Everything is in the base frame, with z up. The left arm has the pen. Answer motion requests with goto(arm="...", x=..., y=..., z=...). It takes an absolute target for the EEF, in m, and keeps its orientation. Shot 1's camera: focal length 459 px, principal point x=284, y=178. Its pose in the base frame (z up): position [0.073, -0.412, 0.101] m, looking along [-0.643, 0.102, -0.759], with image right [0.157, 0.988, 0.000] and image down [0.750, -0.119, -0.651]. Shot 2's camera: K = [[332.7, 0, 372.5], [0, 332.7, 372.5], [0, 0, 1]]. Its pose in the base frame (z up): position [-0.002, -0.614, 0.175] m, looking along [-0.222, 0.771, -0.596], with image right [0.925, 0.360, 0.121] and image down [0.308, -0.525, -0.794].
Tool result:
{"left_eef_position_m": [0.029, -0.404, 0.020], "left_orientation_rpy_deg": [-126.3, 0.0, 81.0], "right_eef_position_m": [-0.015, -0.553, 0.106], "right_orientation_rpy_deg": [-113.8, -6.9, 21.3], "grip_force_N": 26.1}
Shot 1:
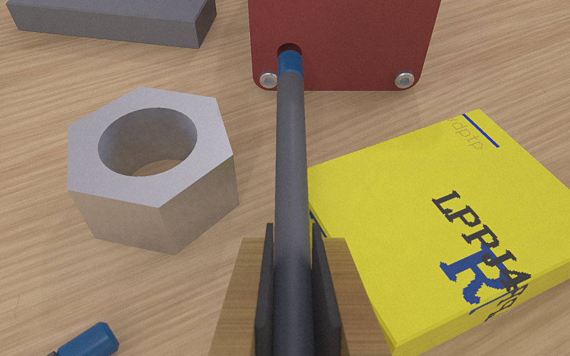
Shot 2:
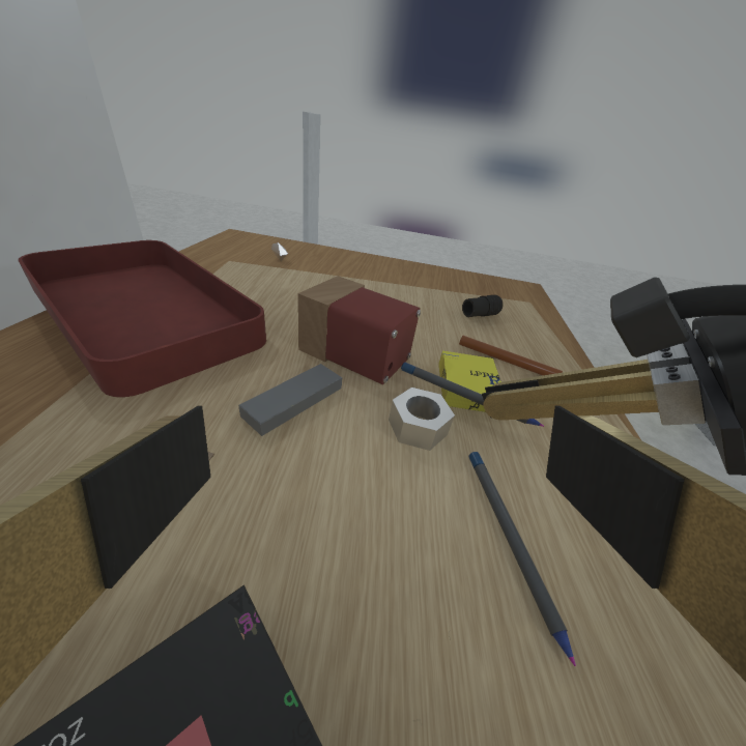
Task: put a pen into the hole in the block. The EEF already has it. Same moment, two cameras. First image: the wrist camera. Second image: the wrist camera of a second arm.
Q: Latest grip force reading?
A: 26.1 N
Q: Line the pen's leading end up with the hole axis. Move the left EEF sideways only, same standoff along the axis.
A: goto(arm="left", x=0.029, y=-0.404, z=0.015)
